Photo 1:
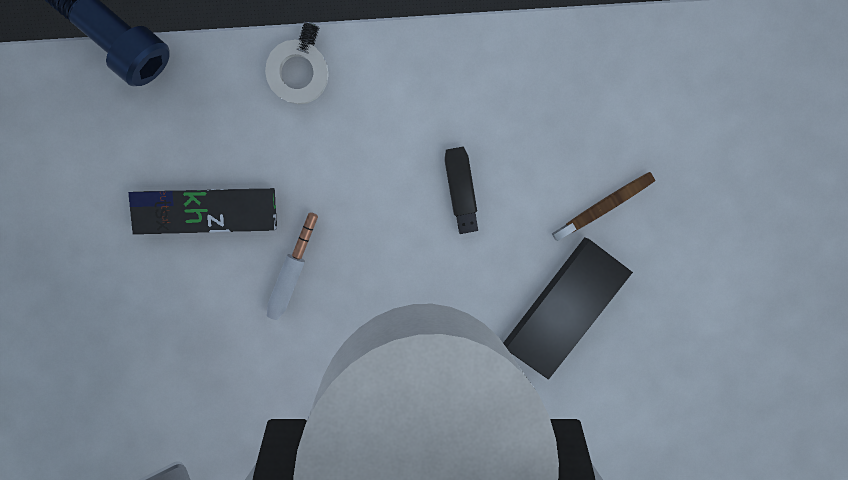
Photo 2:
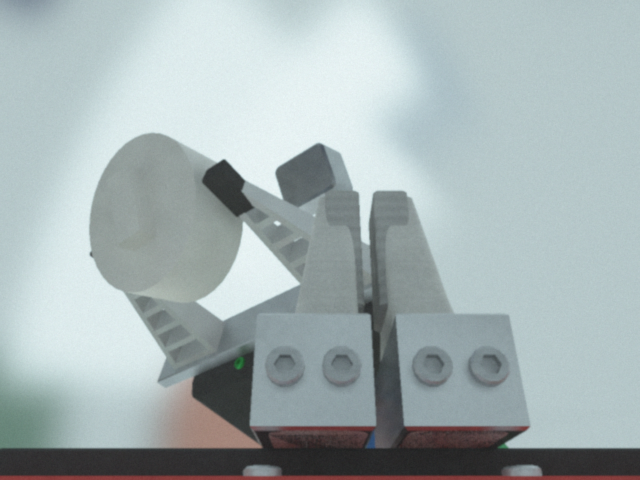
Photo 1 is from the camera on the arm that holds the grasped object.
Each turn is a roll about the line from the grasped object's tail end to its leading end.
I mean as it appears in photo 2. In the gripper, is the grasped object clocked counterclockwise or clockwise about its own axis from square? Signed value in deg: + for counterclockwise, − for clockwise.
5

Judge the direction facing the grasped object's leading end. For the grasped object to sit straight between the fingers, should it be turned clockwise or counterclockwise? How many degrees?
Clockwise, 5 degrees

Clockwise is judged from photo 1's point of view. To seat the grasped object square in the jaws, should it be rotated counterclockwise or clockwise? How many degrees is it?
Counterclockwise, 5 degrees
